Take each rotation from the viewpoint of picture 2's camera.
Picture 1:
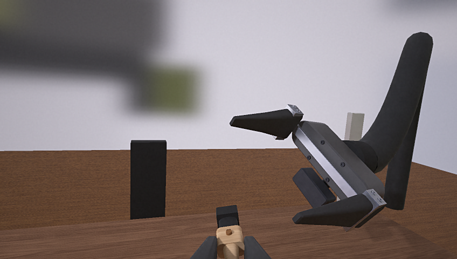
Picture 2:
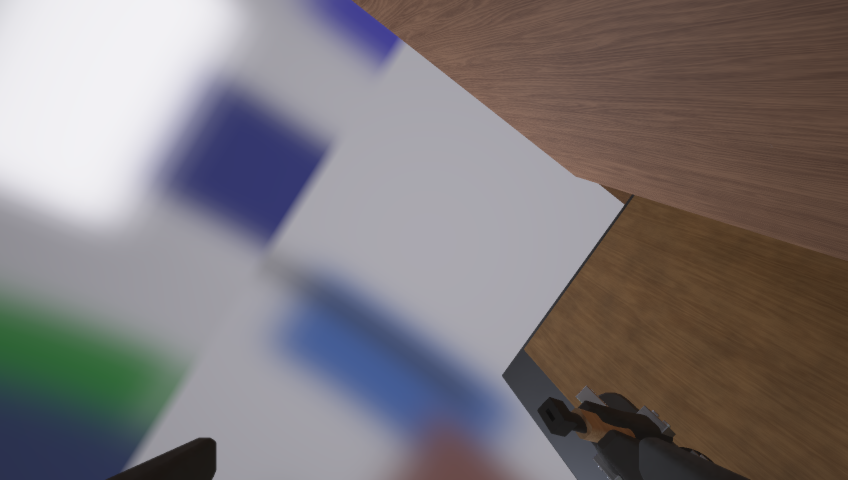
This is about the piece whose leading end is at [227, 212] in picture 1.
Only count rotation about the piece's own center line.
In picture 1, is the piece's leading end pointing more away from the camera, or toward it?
Away
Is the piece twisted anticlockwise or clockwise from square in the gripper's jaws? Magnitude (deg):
7° clockwise
